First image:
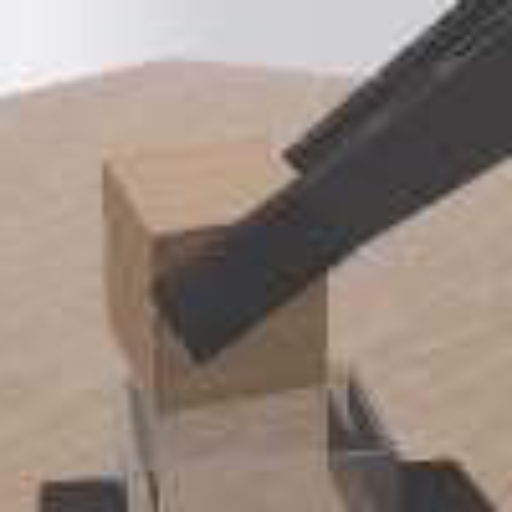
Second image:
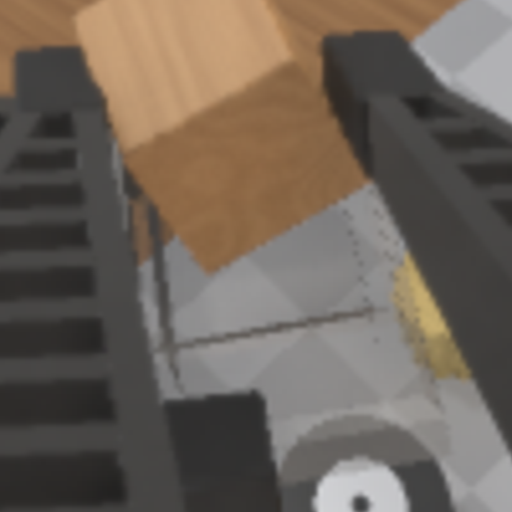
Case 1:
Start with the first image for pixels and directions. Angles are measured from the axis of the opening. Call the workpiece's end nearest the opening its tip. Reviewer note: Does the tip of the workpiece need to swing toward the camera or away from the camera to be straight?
The tip needs to swing 12° toward the camera.

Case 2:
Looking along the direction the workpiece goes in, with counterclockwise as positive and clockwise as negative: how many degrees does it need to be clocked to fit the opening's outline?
-12°

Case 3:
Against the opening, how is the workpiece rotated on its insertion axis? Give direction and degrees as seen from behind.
Anticlockwise 12°

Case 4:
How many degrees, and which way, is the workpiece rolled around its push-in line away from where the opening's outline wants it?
12° counterclockwise.

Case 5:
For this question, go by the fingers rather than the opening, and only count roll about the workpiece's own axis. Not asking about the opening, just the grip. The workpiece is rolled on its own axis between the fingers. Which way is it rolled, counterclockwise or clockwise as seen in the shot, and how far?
Counterclockwise, 12°

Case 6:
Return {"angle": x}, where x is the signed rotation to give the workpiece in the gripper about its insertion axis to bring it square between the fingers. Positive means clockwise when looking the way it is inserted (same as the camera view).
{"angle": 12}

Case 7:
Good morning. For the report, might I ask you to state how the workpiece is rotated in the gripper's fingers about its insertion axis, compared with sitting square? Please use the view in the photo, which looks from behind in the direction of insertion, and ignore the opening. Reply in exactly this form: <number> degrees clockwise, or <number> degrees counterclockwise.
12 degrees counterclockwise

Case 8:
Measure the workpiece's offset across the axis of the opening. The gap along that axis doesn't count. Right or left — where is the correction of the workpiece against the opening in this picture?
Right

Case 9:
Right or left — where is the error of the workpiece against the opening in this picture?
Left

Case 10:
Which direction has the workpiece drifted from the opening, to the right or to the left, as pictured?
It has drifted to the left.

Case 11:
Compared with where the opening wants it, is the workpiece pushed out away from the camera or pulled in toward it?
Pushed out

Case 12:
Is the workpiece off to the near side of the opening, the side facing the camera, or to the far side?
far

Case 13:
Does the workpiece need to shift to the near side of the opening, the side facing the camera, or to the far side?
near
